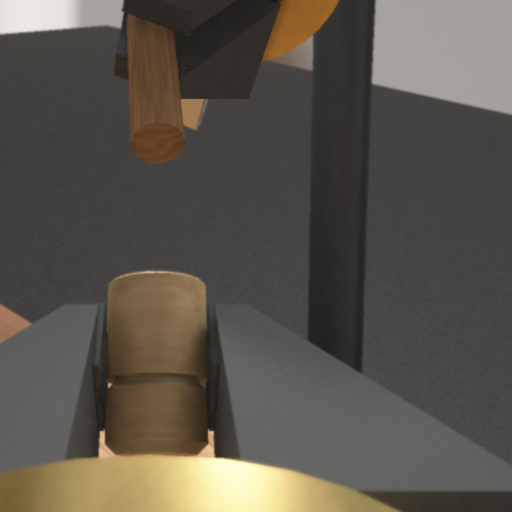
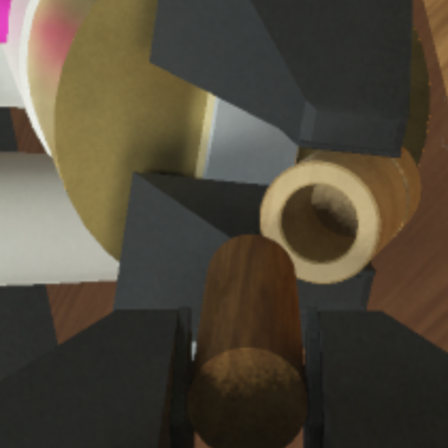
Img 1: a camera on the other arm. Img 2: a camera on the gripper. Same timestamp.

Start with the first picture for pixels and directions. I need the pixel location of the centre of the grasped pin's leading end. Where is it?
(158, 143)

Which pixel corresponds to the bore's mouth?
(157, 285)

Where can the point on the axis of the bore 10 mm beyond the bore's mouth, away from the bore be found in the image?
(157, 232)

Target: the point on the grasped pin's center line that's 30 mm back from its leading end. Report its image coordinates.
(151, 46)

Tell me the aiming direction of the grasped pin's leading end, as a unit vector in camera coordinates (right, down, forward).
[0.05, 0.81, -0.59]

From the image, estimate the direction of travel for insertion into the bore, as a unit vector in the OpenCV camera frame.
[0.00, 0.95, -0.31]

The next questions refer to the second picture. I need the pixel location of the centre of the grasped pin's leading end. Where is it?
(251, 277)

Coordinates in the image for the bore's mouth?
(318, 223)

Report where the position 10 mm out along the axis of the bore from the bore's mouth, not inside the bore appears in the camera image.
(297, 240)

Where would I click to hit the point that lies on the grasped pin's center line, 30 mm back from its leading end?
(248, 367)

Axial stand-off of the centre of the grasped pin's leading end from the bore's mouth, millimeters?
27.9 mm

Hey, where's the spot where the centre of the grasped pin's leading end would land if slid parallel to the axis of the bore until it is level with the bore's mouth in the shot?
(318, 224)

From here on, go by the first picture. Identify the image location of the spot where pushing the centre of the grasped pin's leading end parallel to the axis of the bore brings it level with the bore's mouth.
(157, 285)

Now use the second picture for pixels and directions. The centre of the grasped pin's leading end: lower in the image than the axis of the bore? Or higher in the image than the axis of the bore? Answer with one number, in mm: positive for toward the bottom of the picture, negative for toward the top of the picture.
0.1

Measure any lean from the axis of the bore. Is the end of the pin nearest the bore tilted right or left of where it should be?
left

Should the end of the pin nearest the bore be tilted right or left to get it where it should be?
right

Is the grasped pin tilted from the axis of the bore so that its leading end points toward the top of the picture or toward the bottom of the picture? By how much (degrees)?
0°
